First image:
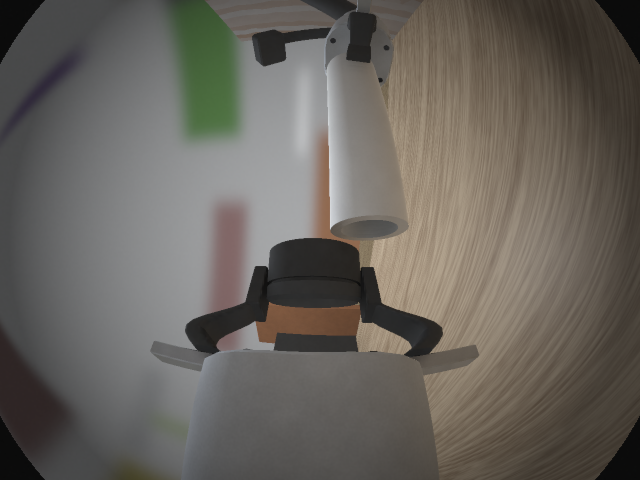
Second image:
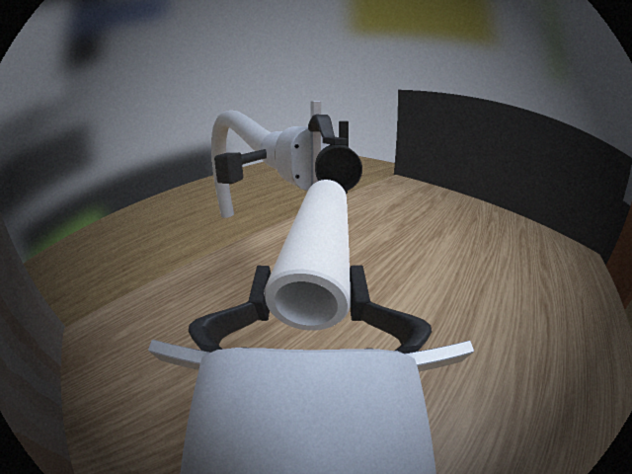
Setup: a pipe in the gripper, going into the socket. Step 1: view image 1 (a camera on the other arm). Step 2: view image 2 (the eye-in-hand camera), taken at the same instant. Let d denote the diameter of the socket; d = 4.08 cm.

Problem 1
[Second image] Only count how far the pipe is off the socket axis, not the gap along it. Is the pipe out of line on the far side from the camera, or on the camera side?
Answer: On the far side from the camera, 21.3 mm.

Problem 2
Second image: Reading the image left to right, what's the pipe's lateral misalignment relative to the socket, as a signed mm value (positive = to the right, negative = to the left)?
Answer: -18.2 mm

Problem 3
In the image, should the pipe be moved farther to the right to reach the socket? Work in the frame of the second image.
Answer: Yes

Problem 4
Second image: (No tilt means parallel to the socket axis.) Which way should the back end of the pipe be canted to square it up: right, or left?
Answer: It should be canted right.

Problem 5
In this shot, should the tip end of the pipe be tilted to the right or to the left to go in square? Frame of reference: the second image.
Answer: It should be tilted to the left.

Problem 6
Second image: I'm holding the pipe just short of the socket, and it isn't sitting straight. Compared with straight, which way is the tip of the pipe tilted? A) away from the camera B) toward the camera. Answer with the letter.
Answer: A
